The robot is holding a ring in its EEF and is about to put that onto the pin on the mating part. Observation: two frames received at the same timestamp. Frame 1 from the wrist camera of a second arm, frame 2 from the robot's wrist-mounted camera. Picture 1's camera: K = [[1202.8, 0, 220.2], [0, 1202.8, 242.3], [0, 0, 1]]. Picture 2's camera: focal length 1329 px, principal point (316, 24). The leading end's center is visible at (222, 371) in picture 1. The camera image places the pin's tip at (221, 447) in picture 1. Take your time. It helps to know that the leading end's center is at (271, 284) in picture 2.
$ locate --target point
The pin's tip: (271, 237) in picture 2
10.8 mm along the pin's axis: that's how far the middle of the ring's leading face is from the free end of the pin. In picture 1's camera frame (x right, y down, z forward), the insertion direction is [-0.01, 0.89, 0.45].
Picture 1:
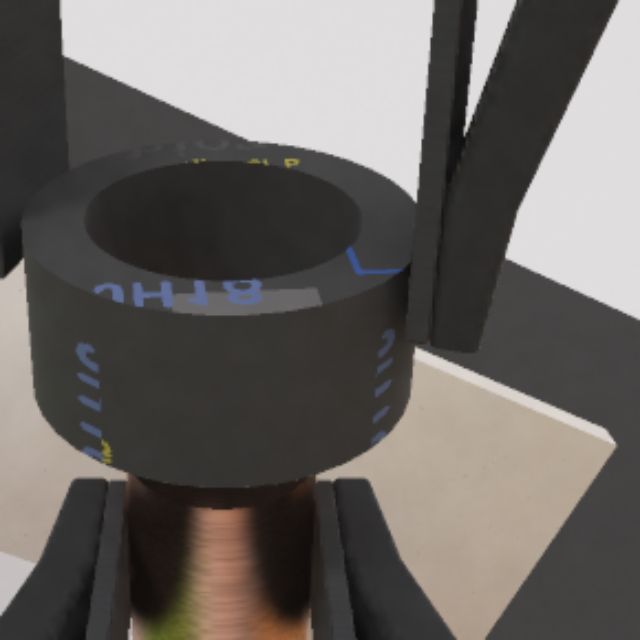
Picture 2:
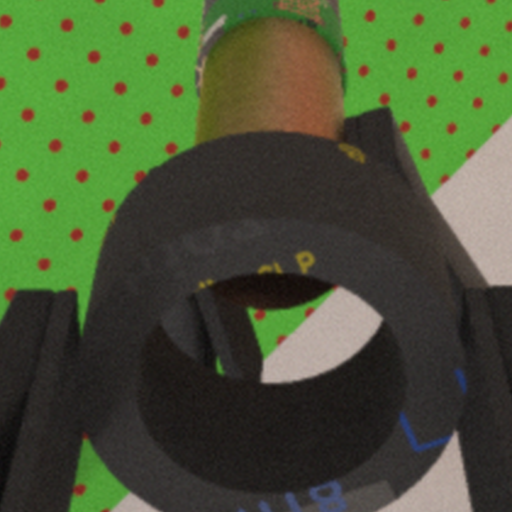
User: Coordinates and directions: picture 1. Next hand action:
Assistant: It's lined up and straight, so slide it straight on.
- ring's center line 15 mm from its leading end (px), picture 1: (223, 256)
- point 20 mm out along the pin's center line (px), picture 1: (222, 302)
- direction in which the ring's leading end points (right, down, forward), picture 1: [-0.01, 0.89, 0.45]
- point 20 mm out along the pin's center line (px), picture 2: (271, 328)
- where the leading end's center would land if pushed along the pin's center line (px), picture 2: (271, 237)
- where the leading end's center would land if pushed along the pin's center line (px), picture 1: (221, 447)
